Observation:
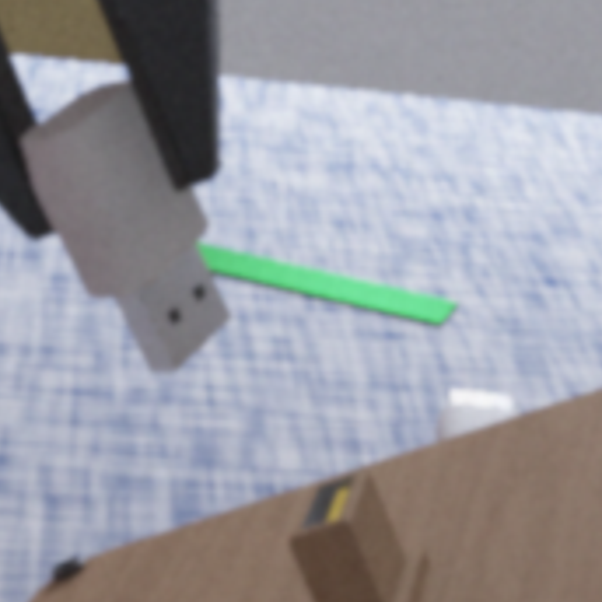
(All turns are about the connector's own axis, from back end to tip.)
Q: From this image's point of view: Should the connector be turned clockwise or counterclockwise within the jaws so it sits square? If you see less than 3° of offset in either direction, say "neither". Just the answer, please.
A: counterclockwise

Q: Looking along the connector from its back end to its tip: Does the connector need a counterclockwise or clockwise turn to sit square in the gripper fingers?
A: counterclockwise

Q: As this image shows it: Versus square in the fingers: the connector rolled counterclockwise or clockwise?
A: clockwise
